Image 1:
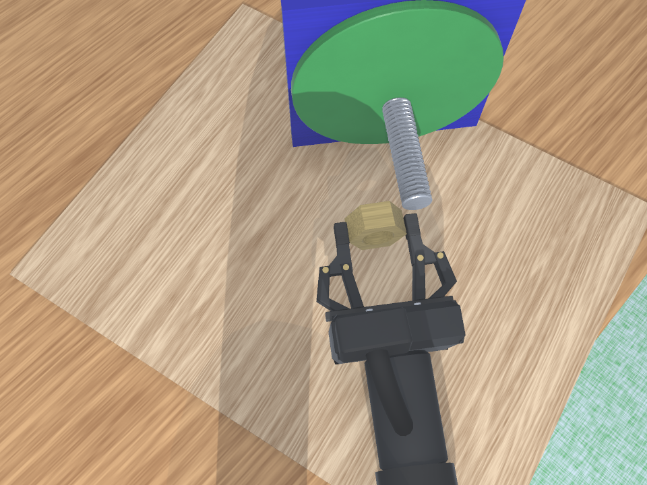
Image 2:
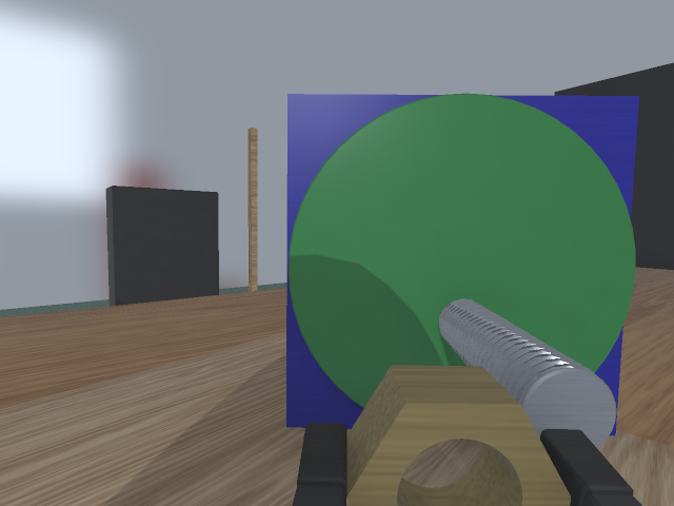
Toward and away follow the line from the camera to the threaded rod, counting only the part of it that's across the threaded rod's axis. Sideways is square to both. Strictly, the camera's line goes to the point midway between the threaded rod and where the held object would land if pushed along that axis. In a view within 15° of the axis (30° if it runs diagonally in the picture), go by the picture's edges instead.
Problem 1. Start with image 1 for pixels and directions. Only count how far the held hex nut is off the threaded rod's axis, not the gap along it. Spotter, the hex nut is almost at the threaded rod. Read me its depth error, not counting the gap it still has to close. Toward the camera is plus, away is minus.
-0.8 mm
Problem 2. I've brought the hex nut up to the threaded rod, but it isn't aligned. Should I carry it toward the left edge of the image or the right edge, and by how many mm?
The right edge, 34.3 mm
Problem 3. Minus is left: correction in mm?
34.3 mm
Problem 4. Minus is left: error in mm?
-34.3 mm
